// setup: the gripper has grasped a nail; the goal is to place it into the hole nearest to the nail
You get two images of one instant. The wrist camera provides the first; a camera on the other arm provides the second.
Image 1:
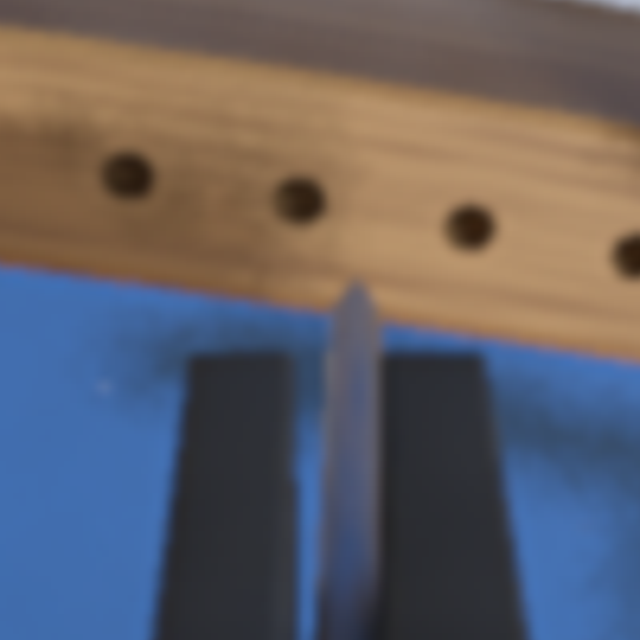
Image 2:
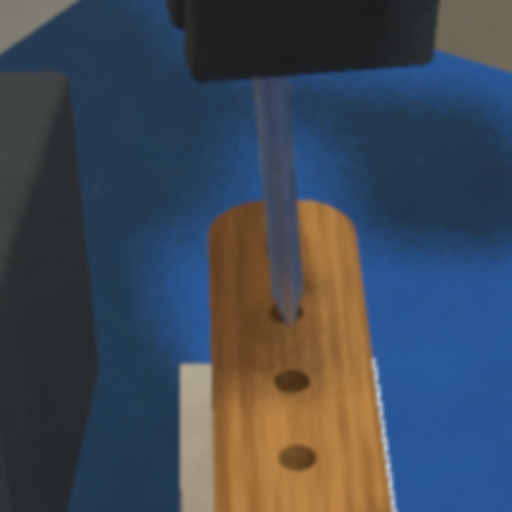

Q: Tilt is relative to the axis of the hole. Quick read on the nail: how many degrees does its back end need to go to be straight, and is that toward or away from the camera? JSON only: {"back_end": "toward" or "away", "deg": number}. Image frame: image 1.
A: {"back_end": "toward", "deg": 3}
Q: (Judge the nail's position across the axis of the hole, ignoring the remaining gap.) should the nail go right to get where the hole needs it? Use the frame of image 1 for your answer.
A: no
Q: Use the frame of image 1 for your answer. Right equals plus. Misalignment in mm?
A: 4 mm
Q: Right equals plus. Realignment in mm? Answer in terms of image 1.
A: -4 mm
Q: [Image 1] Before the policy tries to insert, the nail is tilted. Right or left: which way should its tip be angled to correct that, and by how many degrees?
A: Left, 2 degrees
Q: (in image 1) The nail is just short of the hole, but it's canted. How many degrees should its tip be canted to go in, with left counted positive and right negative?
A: +2°
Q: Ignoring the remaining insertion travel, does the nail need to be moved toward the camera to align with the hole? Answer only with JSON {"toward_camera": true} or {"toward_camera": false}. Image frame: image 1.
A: {"toward_camera": true}
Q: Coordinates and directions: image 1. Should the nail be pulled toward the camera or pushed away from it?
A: pulled
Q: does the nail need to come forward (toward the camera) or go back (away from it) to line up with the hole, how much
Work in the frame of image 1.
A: forward, 1 mm
